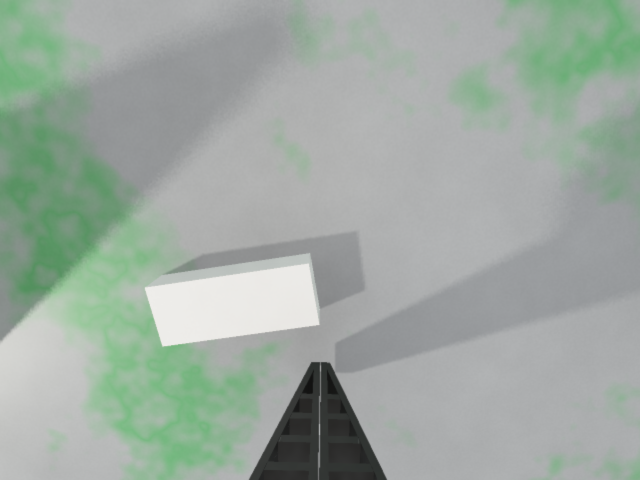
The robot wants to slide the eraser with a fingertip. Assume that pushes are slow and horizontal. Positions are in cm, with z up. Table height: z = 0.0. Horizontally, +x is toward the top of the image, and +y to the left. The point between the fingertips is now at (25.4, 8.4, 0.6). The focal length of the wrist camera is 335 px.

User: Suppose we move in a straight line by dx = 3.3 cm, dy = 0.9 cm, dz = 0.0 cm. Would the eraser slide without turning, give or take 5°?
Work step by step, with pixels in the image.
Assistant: The push goes from (320, 377) to (292, 283).
In the image, it goes mostly up.
The center of mass is at (237, 299).
The push's line passes right of the center of mass.
Pushing up, right of the center of mass, turns it counterclockwise.
Answer: No

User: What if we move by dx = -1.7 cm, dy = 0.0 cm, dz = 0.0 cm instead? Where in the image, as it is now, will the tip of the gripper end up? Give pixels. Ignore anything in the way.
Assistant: (320, 420)

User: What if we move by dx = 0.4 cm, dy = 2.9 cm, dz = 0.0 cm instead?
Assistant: (233, 366)
